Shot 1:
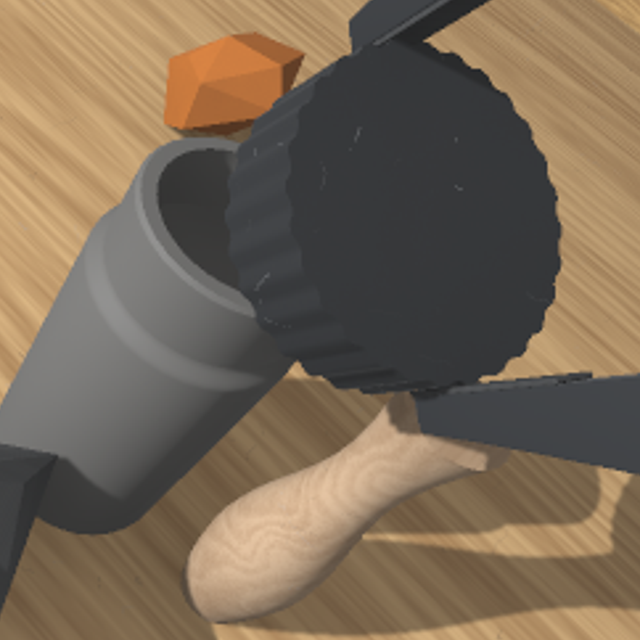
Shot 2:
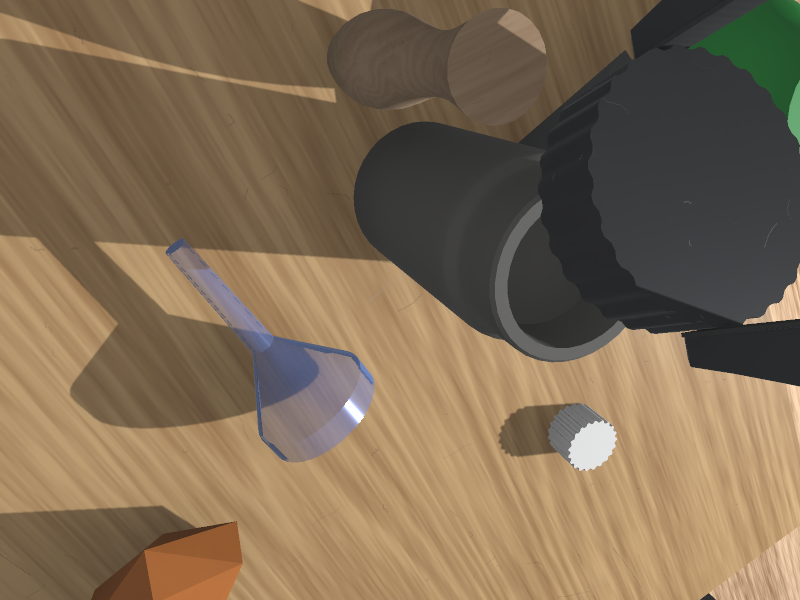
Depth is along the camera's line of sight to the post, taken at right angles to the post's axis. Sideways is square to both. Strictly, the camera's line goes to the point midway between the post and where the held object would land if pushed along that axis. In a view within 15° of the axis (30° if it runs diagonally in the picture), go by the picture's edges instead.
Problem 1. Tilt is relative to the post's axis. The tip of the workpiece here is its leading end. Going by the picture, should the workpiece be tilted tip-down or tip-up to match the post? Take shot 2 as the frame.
tip-up
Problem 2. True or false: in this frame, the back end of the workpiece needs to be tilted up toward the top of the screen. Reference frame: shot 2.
False
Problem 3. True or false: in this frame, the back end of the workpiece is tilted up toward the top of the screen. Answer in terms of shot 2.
True
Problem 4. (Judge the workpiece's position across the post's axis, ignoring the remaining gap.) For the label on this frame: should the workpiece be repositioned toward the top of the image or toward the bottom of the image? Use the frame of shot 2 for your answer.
Bottom
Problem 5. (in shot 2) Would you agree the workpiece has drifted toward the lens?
Yes
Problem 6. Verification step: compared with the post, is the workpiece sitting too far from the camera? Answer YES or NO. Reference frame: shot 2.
NO
